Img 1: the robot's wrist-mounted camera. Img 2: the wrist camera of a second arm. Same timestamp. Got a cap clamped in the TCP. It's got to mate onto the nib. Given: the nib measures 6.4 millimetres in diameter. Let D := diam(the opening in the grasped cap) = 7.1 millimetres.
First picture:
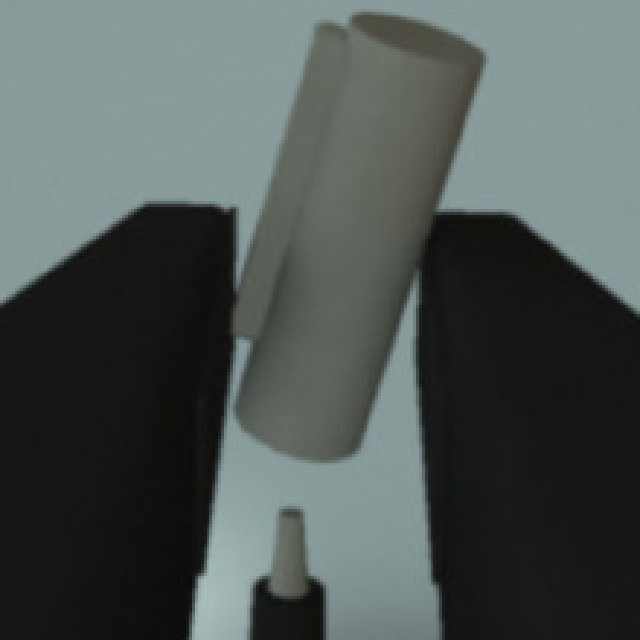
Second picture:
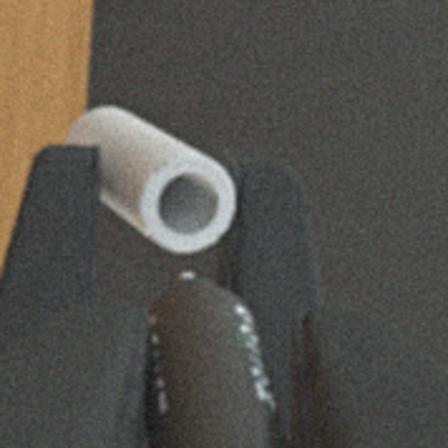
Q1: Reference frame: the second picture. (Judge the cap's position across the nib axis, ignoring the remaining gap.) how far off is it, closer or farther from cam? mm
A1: closer, 7.3 mm
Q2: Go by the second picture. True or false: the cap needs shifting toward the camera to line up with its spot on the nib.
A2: False
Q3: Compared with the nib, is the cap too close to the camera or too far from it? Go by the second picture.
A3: Too close
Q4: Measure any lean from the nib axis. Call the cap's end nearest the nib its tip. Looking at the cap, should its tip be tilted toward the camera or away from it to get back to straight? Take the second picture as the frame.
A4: away
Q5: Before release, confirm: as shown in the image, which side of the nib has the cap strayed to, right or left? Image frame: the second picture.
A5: Right
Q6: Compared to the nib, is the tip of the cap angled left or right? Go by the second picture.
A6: Right.
